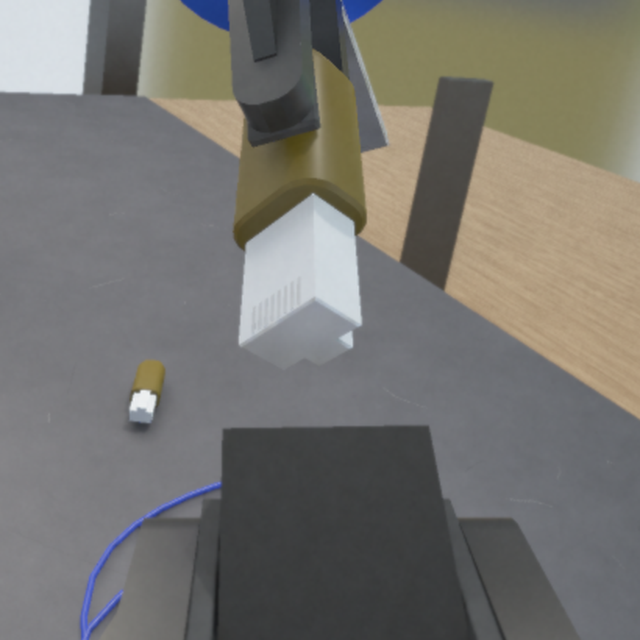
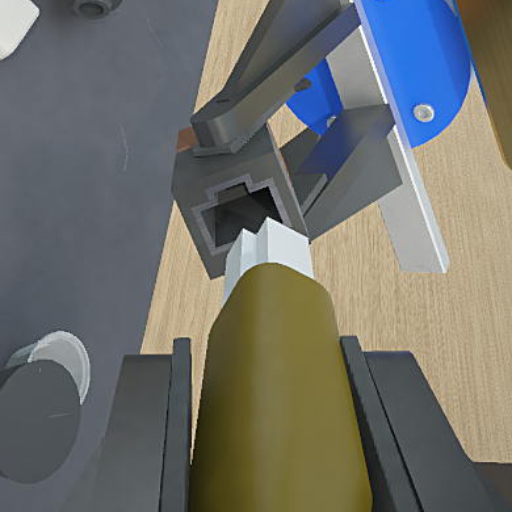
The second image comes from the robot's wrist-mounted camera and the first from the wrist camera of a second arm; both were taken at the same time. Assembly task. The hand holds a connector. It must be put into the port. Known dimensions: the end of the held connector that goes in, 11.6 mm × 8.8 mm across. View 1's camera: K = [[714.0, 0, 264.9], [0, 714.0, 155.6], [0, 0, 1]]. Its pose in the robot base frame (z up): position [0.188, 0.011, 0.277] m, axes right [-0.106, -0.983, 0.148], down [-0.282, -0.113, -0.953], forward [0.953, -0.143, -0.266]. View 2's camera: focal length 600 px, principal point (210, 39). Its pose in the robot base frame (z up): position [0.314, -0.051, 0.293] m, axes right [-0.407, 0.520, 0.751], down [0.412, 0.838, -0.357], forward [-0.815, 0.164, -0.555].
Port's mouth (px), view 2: (241, 217)

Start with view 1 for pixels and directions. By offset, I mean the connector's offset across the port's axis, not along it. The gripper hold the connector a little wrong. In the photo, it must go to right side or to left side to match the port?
Right side
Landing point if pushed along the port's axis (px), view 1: (306, 457)
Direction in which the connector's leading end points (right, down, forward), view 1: [-0.04, 0.65, -0.76]
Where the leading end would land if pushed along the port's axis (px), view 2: (260, 218)
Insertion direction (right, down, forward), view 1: [0.02, 0.70, -0.71]
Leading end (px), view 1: (298, 337)
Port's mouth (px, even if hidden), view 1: (318, 469)
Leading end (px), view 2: (268, 258)

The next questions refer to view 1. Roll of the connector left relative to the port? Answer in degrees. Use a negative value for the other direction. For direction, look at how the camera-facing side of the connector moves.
-41
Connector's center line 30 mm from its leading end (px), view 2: (272, 419)

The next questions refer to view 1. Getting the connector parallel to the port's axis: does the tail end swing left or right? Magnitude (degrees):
Left, 3°

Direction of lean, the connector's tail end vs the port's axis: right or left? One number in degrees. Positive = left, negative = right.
-3
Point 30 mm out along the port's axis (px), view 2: (255, 340)
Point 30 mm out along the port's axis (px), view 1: (300, 223)

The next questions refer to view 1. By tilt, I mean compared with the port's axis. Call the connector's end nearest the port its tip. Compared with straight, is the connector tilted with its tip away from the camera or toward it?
It's tilted with its tip toward the camera.

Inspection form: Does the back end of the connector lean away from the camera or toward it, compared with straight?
The back end leans 4° away from the camera.
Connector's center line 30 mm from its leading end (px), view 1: (299, 149)

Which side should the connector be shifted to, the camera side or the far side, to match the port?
The far side, 3 mm.

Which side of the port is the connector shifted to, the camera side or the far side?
The camera side, 3 mm.
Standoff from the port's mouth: 1.2 cm

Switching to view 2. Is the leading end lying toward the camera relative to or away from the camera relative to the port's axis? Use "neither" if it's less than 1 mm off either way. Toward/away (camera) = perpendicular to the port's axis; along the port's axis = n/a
neither

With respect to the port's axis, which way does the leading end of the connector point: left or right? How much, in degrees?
Right, 5°
